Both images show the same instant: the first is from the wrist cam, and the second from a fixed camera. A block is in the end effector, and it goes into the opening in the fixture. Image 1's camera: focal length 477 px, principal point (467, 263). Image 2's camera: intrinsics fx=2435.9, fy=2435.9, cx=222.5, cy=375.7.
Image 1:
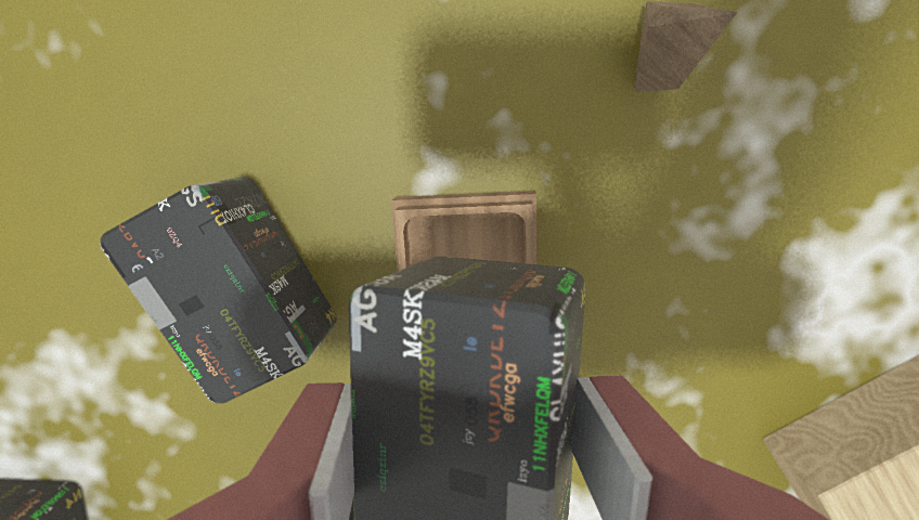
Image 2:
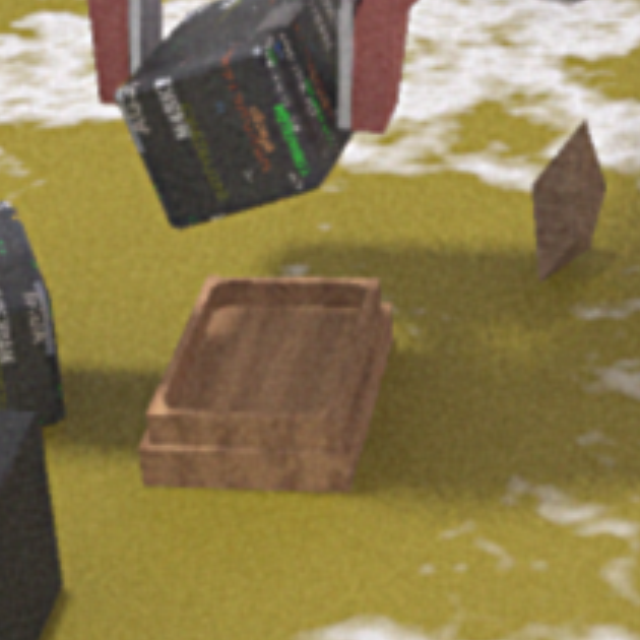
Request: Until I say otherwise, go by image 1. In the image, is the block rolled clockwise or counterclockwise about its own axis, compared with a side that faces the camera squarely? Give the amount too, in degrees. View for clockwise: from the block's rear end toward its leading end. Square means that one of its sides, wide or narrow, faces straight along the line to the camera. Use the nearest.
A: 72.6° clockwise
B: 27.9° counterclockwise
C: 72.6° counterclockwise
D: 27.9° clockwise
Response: B
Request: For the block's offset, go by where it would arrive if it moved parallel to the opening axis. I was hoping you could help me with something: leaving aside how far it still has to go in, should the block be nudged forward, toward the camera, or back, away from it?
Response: forward
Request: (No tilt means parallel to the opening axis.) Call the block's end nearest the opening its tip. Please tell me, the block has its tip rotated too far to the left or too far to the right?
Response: Too far to the right.
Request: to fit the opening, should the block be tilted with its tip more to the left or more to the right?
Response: left
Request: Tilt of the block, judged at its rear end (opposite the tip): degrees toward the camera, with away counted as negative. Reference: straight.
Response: 4.6°
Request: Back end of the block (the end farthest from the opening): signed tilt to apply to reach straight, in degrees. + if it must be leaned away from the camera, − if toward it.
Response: 4.6°
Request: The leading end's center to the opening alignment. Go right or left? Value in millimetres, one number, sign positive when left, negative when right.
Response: 6.4
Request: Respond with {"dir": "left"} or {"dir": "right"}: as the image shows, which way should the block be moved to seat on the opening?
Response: {"dir": "left"}
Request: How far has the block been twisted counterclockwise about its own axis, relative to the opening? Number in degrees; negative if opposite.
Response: -3.4
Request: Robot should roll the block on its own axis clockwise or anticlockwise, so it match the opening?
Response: anticlockwise
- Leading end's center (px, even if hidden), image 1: (496, 390)
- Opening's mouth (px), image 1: (468, 309)
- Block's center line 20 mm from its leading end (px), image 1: (465, 438)
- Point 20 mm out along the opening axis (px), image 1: (467, 335)
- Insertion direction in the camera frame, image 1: [0.01, -0.25, 0.97]
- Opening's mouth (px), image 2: (268, 343)
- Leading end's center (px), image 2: (280, 160)
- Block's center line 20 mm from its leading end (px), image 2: (243, 72)
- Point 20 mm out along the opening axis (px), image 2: (260, 260)
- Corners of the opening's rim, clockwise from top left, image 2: (214, 280), (369, 282), (328, 413), (158, 409)
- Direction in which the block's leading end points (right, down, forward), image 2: [0.38, 0.87, 0.32]
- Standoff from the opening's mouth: 44.3 mm
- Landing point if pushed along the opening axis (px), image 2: (295, 349)
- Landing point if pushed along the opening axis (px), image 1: (489, 316)
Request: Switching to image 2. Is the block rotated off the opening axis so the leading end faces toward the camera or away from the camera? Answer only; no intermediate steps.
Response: Toward
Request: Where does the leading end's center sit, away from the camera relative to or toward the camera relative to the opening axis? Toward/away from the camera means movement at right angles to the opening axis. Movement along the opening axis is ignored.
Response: Toward
